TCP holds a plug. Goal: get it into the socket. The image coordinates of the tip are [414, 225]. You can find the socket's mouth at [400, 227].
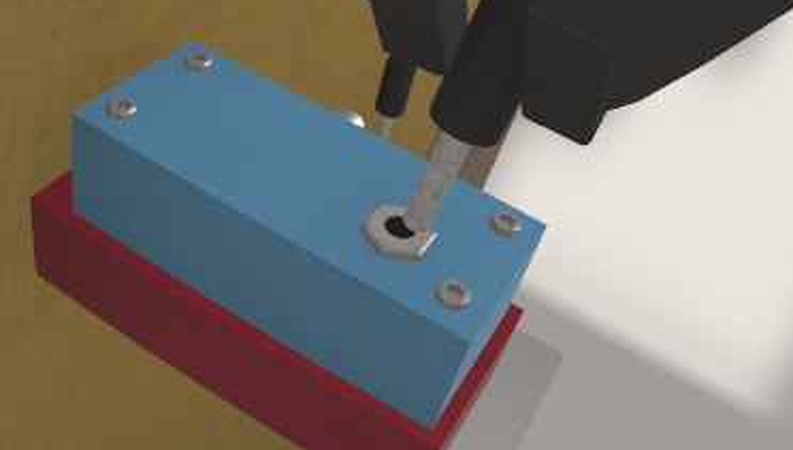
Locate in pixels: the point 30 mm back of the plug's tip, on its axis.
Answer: [505, 43]
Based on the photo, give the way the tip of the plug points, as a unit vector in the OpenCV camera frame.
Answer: [-0.41, 0.70, 0.59]
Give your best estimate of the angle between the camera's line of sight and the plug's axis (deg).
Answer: 53.8°
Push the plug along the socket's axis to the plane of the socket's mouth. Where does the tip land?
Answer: [410, 237]
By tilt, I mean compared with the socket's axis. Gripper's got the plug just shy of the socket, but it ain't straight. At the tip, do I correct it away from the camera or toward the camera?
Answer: Away
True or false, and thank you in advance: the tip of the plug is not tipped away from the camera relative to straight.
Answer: True
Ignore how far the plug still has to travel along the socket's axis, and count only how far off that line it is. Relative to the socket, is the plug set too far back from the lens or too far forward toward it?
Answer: Too far forward toward the lens, 1 mm.
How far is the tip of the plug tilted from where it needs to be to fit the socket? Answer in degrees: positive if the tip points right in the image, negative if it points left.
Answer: -5.9°
